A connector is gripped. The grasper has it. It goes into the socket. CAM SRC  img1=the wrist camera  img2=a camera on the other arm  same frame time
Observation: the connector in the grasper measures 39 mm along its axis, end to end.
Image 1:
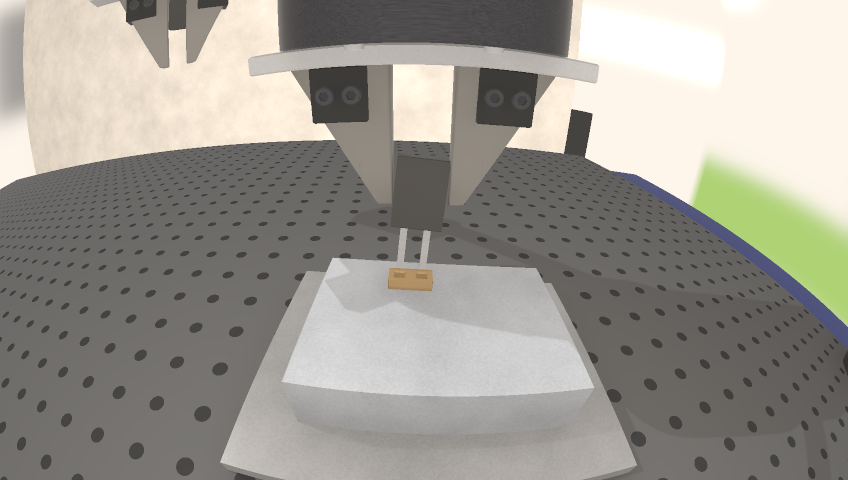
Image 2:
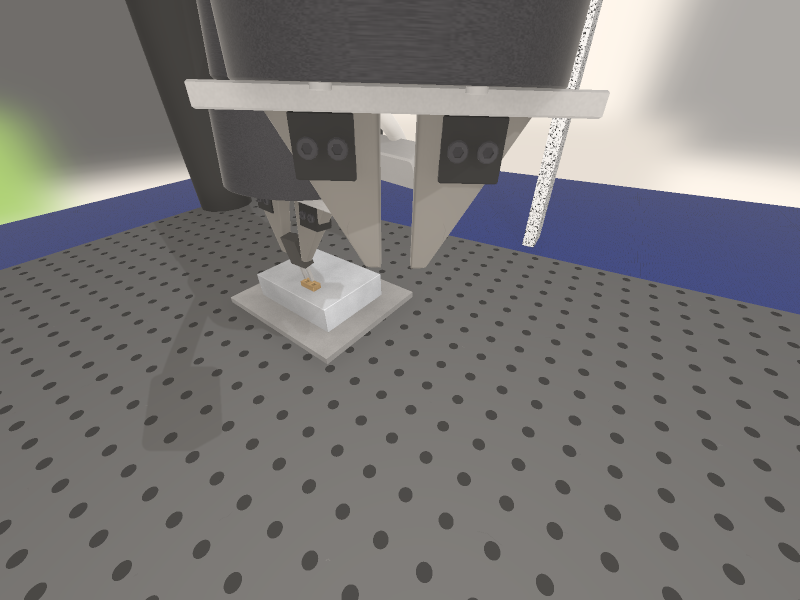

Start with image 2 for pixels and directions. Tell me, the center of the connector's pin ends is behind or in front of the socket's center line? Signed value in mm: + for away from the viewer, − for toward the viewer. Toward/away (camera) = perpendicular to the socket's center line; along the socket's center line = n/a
-0.2
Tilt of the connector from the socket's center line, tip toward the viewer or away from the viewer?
Away
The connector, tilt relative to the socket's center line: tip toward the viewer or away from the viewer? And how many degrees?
2 deg away
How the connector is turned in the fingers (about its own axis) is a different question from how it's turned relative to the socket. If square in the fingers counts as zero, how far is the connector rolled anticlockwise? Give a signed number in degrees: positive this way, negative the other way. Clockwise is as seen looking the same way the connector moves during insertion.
1
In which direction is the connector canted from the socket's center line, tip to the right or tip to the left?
Right
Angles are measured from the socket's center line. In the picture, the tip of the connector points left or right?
right
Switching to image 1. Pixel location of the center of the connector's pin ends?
(411, 266)
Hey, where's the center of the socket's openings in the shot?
(410, 274)
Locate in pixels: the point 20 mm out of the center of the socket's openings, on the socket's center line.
(413, 224)
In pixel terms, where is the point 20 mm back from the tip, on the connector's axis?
(417, 212)
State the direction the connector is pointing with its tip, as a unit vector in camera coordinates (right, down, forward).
[-0.12, 0.94, 0.33]
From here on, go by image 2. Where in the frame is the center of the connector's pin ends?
(309, 279)
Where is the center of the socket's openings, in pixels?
(310, 282)
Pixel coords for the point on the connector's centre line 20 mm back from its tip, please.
(300, 258)
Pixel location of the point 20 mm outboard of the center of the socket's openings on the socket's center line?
(305, 260)
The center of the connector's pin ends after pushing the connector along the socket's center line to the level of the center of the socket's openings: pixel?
(309, 282)
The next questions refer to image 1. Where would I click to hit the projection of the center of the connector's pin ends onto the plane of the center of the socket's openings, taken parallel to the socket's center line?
(410, 274)
